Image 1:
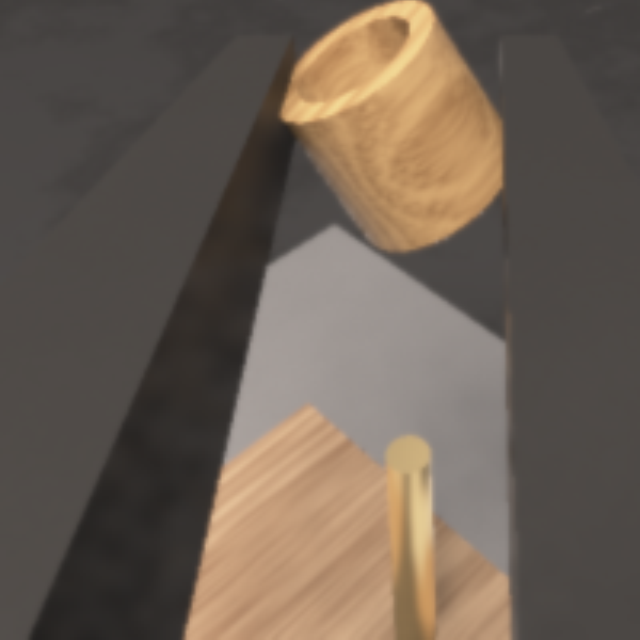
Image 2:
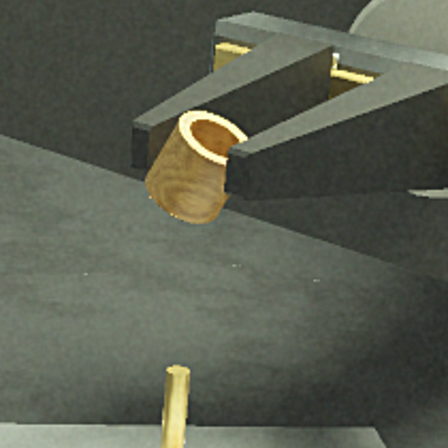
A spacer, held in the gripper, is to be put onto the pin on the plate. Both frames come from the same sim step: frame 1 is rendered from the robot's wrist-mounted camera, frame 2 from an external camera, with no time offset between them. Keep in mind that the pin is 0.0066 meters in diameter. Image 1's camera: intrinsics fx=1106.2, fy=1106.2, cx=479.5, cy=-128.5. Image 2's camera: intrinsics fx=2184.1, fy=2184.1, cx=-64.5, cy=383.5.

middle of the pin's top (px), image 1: (408, 454)
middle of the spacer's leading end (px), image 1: (439, 184)
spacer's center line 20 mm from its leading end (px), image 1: (360, 67)
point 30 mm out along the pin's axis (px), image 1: (401, 293)
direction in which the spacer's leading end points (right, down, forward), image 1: [0.48, 0.82, 0.32]
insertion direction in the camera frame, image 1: [0.01, 0.93, 0.36]
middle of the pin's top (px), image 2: (178, 370)
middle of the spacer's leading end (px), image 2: (181, 196)
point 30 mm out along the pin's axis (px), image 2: (186, 271)
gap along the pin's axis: 49.9 mm
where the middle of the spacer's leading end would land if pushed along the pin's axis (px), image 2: (167, 362)
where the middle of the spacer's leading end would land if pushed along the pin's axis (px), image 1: (446, 468)
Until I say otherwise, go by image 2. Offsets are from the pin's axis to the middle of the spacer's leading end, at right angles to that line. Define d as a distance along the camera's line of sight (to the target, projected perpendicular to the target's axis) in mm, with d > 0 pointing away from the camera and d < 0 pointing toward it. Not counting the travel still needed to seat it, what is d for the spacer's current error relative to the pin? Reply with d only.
5.3
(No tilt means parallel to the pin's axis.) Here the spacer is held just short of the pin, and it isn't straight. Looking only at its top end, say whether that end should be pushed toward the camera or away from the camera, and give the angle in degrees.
Away from the camera, 17.4°
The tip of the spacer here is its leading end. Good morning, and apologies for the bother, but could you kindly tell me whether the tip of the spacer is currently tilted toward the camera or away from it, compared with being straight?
Away
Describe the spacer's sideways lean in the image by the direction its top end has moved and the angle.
Right, 22.5°
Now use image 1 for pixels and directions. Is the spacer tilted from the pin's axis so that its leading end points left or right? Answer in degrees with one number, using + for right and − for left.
28.1
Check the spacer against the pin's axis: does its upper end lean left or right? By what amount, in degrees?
left, 28.1°
